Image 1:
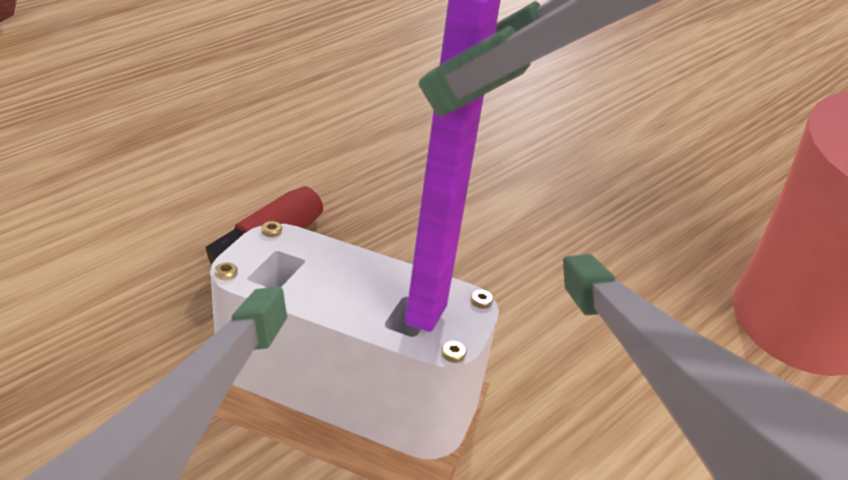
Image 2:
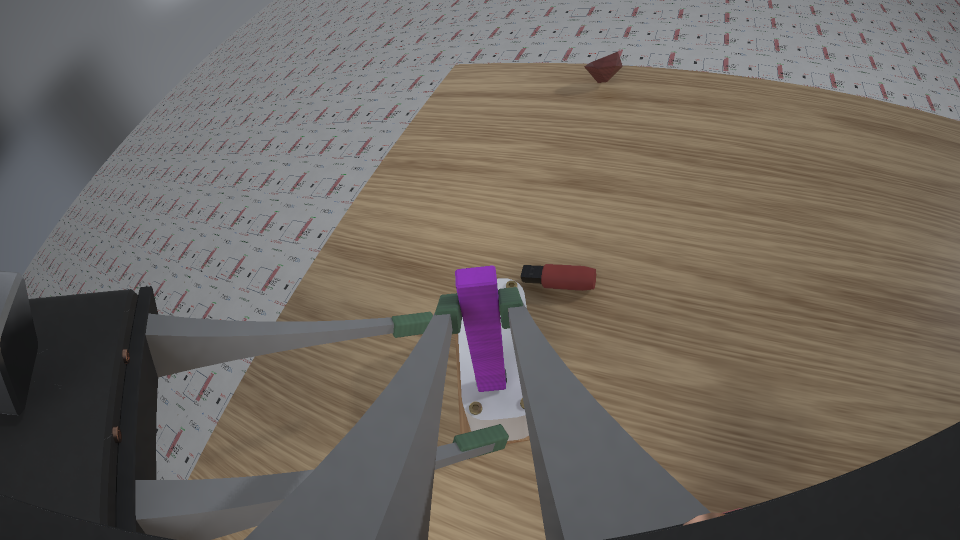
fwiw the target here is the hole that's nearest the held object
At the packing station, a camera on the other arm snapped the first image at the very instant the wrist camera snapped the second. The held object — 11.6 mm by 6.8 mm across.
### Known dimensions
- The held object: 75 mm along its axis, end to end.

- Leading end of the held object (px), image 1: [426, 315]
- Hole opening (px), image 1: [409, 316]
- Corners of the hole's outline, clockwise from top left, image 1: [403, 294], [435, 305], [415, 338], [381, 326]
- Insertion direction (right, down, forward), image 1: [-0.12, 0.82, 0.56]
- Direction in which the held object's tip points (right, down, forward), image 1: [-0.12, 0.82, 0.56]
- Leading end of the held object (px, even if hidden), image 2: [491, 384]
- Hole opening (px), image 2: [490, 377]
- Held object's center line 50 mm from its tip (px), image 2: [482, 321]
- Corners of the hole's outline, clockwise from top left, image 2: [474, 369], [505, 366], [507, 384], [475, 387]
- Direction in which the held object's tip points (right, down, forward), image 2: [0.08, 0.61, 0.79]
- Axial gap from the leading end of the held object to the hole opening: 2 mm
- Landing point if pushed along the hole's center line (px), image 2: [491, 385]
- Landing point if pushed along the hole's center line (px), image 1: [425, 321]
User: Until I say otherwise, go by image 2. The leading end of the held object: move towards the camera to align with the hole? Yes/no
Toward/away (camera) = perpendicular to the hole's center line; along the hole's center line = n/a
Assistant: No
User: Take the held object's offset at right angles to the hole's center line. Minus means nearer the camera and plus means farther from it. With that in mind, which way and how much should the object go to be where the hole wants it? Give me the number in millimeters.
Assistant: +4 mm
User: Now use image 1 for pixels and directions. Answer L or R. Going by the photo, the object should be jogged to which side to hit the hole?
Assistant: L
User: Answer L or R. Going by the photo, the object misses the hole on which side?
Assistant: R
